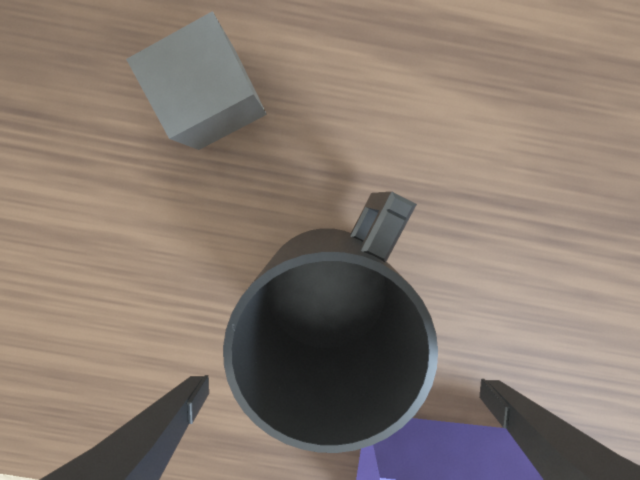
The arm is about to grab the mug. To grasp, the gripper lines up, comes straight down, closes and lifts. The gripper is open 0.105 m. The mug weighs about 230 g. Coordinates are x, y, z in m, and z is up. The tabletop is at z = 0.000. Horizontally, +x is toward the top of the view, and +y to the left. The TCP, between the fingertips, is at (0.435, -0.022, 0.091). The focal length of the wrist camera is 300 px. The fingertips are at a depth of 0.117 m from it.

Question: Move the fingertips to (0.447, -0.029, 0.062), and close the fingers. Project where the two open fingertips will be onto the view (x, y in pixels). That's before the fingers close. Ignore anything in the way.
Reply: (246, 321) and (465, 324)

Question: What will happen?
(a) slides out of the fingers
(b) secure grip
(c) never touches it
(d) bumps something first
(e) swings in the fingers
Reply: d

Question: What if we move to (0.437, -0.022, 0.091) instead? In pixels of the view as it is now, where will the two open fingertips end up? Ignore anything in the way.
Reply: (208, 377) and (480, 380)

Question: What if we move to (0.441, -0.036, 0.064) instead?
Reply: (260, 336) and (482, 339)
